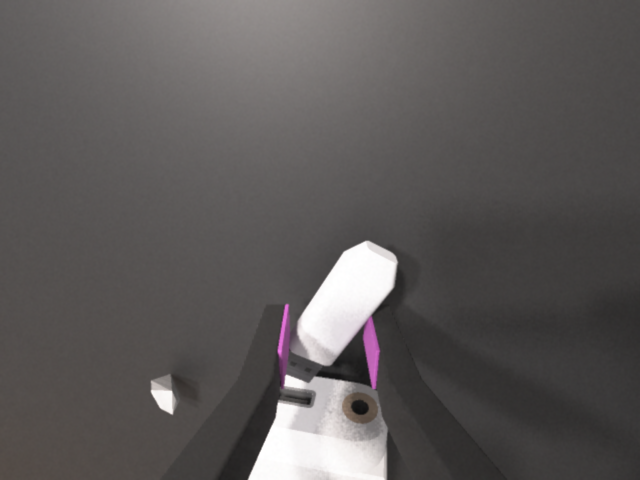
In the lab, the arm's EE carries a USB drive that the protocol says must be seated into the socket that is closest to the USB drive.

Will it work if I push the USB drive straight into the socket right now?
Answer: No. Swing the USB drive's tail end 28° left and 9° to the far side, pivoting on its tip. Twist it 11° clockwise, as seen from its tail end. Then guide it straight in.
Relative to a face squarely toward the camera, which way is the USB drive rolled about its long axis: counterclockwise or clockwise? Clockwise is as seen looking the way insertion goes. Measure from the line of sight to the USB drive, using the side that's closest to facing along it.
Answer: Counterclockwise
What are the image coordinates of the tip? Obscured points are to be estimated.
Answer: (293, 371)
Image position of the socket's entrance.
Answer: (293, 396)
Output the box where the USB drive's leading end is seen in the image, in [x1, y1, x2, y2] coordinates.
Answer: [275, 359, 309, 384]
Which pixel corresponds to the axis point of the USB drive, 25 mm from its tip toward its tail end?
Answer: (330, 321)
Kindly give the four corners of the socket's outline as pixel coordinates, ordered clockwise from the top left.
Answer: (278, 387), (313, 393), (310, 405), (274, 399)
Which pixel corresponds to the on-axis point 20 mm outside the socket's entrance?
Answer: (291, 350)
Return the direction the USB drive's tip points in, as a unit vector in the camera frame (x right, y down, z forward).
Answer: [-0.47, 0.77, 0.43]
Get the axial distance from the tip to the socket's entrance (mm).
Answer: 11.0
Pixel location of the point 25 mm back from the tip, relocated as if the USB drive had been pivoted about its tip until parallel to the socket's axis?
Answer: (290, 308)
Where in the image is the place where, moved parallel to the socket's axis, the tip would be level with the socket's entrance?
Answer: (294, 396)
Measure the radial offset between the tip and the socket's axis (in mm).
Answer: 0.1
